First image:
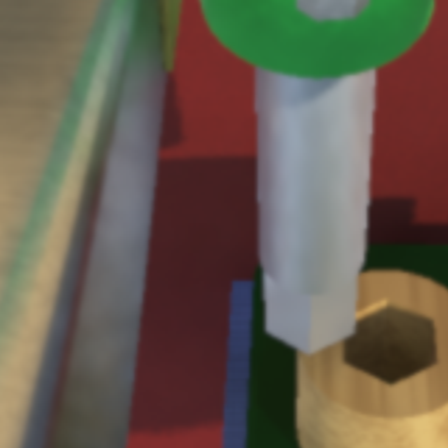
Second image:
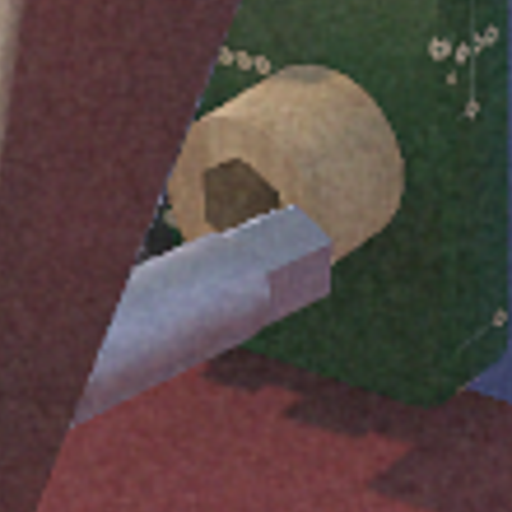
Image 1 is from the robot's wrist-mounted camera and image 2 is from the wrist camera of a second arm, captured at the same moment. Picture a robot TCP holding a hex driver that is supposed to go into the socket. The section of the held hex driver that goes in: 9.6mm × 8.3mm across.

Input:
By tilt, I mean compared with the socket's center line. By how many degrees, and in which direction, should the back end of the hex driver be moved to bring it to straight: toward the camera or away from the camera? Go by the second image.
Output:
4.7°, away from the camera
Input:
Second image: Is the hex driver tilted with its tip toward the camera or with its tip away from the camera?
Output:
It's tilted 4.7° with its tip away from the camera.
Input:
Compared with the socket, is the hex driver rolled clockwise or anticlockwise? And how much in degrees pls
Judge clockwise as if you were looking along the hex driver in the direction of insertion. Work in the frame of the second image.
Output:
0.9° clockwise
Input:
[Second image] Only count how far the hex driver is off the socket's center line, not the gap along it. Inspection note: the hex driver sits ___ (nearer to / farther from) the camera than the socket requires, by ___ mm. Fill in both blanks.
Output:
Nearer to, 4.8 mm
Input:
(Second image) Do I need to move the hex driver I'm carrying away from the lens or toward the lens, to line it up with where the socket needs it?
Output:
I need to move it away from the lens.
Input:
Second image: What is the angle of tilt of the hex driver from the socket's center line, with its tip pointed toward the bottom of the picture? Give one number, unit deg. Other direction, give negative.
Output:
5.6
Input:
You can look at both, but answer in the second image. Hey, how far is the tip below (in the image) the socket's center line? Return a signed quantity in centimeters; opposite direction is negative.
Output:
0.60
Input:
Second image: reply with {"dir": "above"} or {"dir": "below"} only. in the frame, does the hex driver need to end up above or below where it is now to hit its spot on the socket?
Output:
{"dir": "above"}
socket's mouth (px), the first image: (389,340)
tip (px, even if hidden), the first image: (310,313)
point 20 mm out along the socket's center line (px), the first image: (399,188)
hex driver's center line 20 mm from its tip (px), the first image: (313,180)
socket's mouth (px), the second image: (242,207)
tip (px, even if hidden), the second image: (297,253)
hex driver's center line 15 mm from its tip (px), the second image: (189,304)
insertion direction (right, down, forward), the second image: [0.65, -0.49, 0.57]
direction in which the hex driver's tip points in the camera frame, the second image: [0.66, -0.39, 0.64]
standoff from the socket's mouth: 0.19 cm
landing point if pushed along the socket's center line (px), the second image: (310,244)
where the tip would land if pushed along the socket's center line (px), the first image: (310,326)
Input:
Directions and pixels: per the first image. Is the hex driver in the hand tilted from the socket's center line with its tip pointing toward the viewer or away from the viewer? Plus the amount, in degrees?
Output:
7.3° away
